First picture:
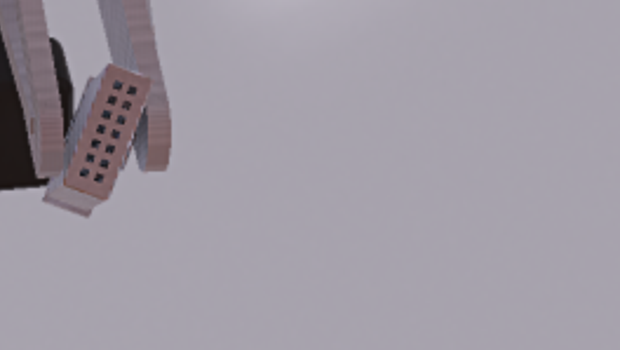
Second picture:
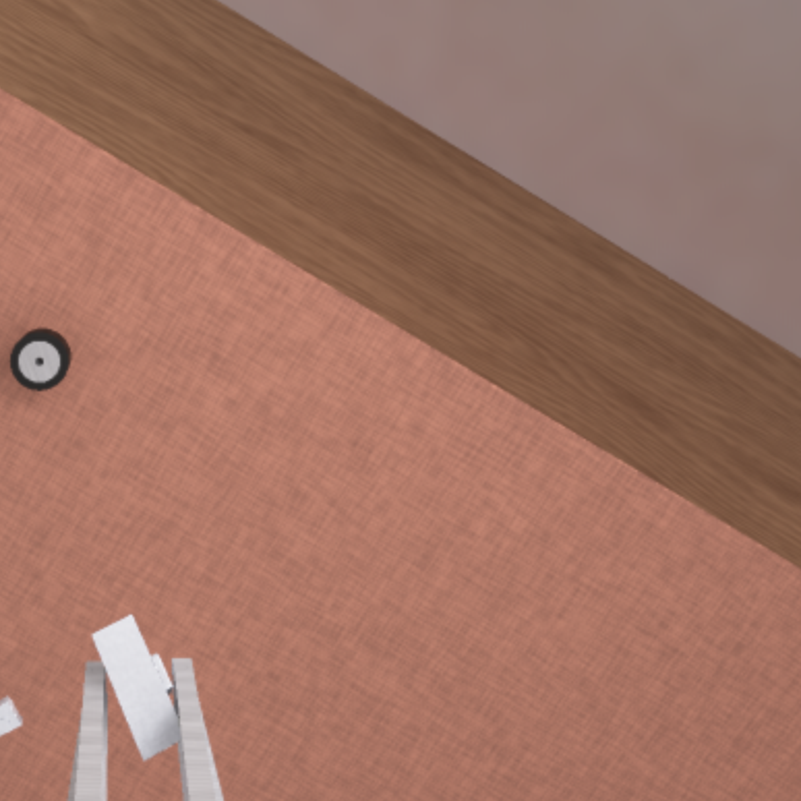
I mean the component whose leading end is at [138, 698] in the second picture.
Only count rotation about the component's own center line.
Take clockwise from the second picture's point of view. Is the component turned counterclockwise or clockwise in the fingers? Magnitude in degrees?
Counterclockwise, 23°
